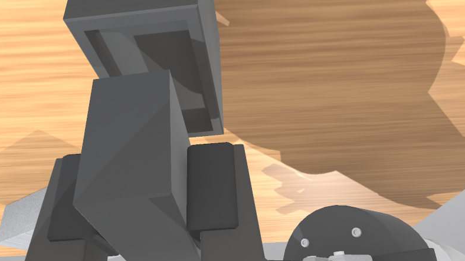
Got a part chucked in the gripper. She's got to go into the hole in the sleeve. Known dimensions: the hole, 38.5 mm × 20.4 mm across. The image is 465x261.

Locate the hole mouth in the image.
(161, 90)
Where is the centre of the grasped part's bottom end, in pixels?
(154, 130)
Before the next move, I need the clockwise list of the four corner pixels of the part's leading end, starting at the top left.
(93, 78), (169, 67), (197, 166), (143, 174)
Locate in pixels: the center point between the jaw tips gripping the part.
(155, 164)
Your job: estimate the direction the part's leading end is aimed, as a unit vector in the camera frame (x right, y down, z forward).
[-0.11, -0.82, 0.56]
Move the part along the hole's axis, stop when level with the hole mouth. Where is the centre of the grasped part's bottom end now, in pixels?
(157, 84)
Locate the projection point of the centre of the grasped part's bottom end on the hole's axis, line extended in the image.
(158, 135)
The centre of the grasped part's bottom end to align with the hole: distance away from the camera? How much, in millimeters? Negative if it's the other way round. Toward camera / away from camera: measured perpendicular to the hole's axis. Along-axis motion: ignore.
2.1
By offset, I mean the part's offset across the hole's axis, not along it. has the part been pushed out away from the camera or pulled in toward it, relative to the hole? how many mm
pulled in toward the camera, 2.1 mm
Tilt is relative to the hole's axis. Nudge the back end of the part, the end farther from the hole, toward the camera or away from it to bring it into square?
Away from it
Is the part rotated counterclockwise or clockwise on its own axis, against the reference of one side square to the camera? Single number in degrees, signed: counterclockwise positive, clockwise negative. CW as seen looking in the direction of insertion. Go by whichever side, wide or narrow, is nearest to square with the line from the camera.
15
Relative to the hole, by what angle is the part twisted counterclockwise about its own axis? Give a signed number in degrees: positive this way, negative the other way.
-1
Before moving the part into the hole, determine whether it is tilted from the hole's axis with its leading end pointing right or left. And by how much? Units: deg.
left, 2°
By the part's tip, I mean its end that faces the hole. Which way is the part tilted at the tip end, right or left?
Left
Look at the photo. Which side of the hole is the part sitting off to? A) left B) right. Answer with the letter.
A
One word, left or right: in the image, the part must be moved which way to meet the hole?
right
